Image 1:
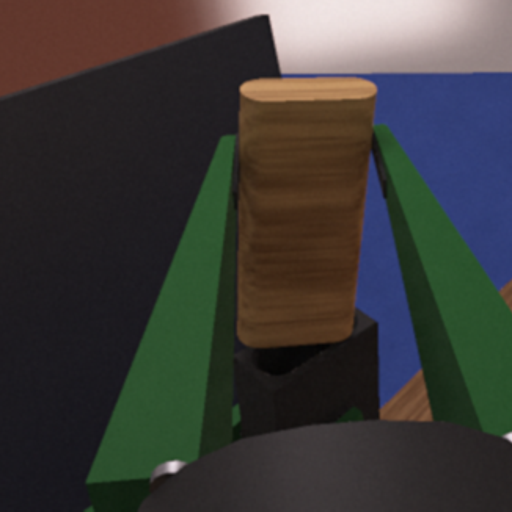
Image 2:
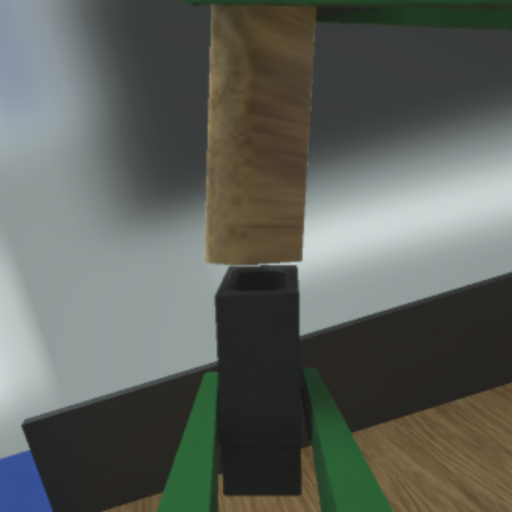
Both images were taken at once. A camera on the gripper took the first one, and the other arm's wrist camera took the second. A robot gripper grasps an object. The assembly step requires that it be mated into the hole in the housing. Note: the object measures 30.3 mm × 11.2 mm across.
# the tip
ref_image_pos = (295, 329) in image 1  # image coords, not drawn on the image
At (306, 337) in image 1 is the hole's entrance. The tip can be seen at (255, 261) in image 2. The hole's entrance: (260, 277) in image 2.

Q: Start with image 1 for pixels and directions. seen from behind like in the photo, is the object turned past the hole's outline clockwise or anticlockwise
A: clockwise
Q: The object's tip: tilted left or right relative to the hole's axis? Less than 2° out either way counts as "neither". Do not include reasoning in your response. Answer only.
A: left
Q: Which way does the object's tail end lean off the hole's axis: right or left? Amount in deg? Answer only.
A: right, 6.2°
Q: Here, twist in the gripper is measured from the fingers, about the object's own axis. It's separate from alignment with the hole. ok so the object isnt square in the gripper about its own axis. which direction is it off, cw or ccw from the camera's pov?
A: ccw
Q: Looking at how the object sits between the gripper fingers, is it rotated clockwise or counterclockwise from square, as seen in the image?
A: Counterclockwise
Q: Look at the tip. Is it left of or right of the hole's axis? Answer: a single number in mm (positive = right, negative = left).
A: -3
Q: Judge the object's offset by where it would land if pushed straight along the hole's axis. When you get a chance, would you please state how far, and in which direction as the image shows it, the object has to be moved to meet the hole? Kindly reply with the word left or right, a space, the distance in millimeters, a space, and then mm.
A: right 3 mm
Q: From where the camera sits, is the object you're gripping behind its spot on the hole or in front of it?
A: In front
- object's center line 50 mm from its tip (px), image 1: (304, 165)
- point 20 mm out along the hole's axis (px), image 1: (301, 278)
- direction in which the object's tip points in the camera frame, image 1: [-0.05, 0.88, 0.47]
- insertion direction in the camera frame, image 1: [0.06, 0.88, 0.48]
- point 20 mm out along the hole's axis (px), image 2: (257, 187)
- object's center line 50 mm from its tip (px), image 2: (265, 20)
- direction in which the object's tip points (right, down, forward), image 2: [-0.04, 0.98, 0.20]
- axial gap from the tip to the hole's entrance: 4 mm
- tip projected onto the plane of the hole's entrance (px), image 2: (256, 279)
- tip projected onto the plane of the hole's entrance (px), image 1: (296, 341)
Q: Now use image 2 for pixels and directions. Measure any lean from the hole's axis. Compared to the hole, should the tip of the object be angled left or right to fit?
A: Right.
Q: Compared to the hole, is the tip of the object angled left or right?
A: Left.
